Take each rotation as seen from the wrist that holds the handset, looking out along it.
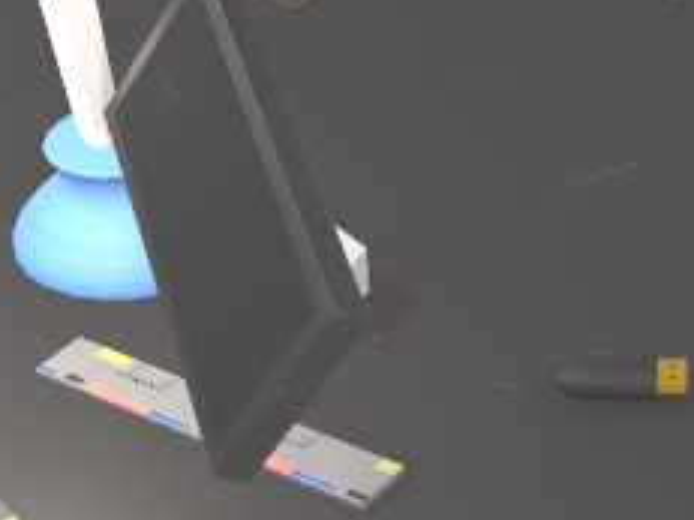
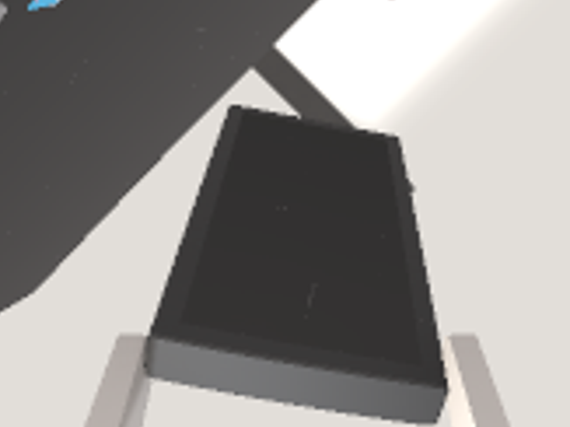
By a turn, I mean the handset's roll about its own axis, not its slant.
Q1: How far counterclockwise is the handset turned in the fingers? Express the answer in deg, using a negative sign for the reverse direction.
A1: -11
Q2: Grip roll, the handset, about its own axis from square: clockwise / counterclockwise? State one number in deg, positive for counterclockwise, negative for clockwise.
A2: -11
